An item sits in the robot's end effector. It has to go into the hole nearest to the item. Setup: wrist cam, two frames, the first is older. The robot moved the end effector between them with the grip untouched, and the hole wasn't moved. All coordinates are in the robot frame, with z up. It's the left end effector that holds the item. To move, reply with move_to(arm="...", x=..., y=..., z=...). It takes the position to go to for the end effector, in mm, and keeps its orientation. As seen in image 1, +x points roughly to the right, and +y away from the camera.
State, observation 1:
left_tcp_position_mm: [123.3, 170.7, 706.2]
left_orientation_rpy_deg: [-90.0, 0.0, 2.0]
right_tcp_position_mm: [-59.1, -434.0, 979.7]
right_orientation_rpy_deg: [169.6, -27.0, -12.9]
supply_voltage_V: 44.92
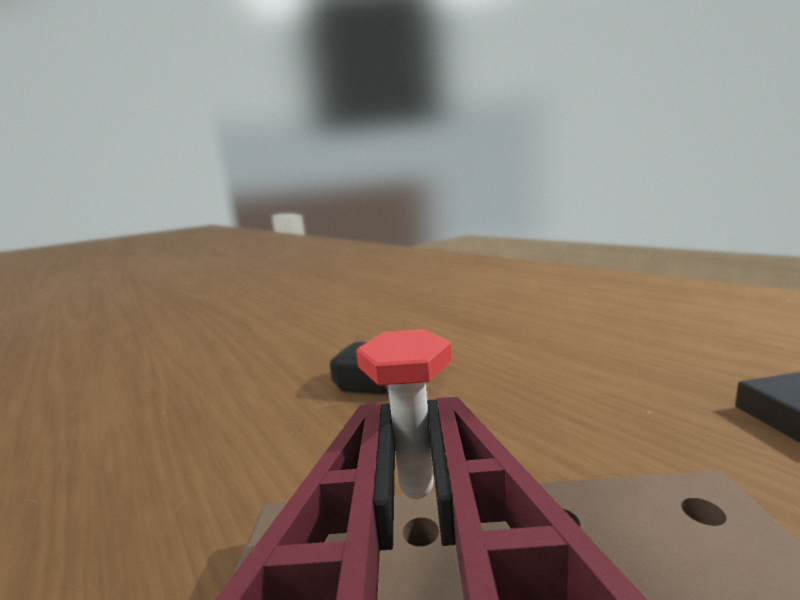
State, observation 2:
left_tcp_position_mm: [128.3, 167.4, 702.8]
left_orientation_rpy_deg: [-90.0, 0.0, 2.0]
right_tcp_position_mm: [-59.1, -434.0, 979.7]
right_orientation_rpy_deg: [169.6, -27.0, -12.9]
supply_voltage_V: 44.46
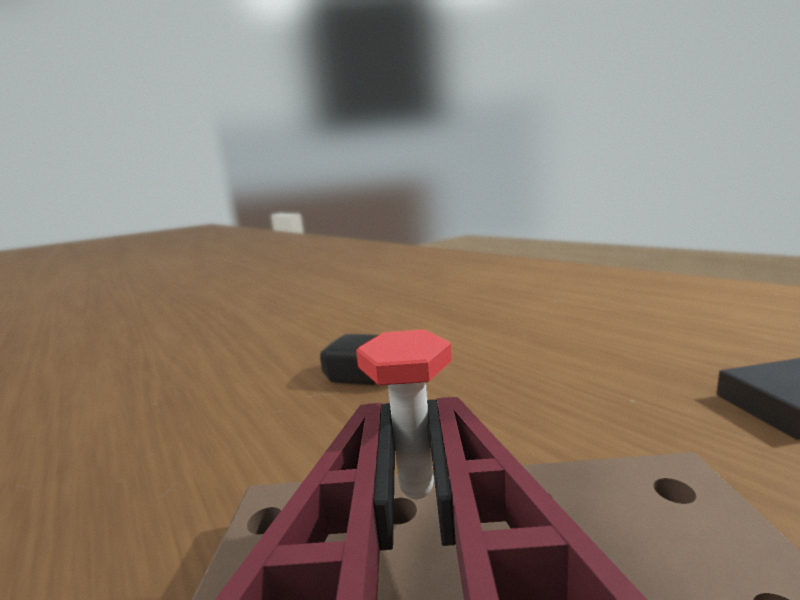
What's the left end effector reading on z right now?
702.8
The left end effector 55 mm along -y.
move_to(arm="left", x=128.3, y=112.4, z=702.8)
